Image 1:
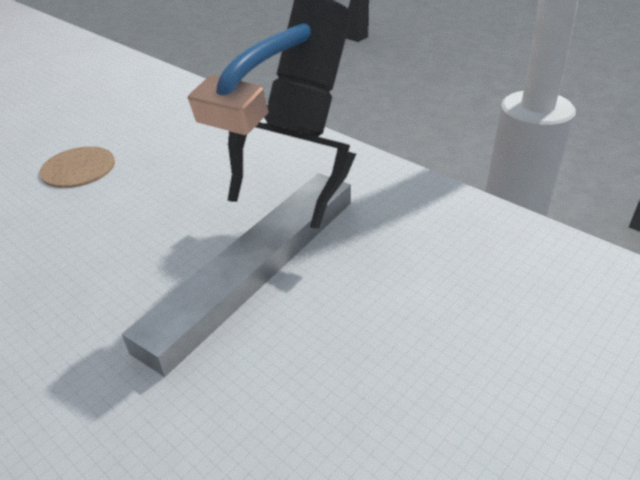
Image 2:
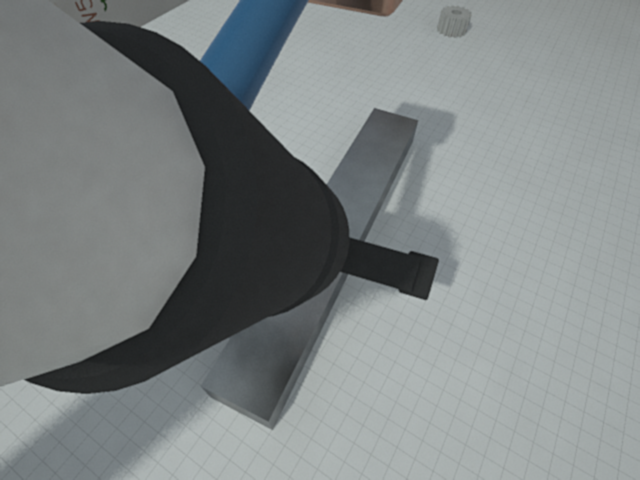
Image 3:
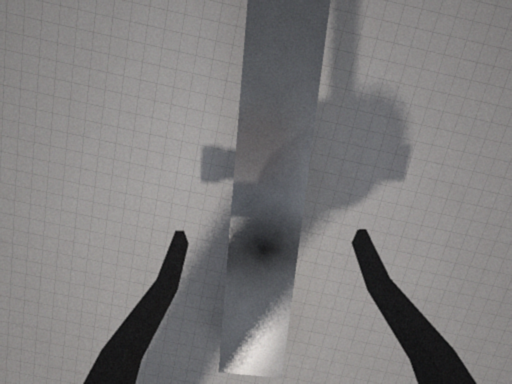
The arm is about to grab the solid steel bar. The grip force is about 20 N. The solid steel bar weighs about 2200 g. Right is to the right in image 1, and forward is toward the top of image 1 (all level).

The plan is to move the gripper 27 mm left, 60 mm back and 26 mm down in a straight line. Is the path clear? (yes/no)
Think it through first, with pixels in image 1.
Path of the gripper's tip: (271, 214) to (239, 279)
Height above the table: 42 mm to 16 mm
Nothing is in the way.
Answer: yes
